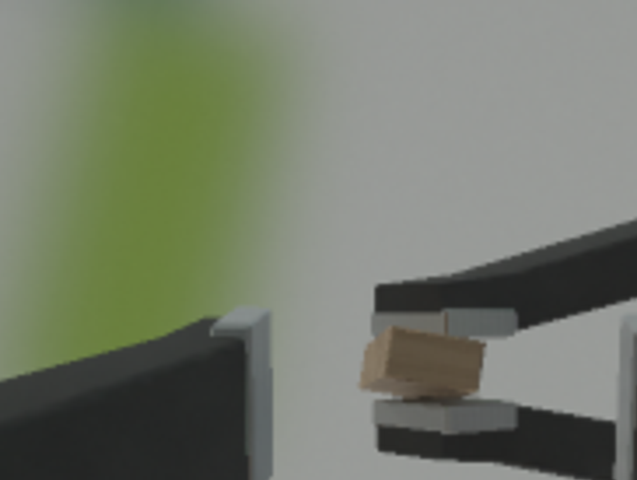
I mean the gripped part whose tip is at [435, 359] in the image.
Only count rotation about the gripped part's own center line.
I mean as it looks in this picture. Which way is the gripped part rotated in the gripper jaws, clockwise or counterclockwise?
clockwise
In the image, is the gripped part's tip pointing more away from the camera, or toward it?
toward
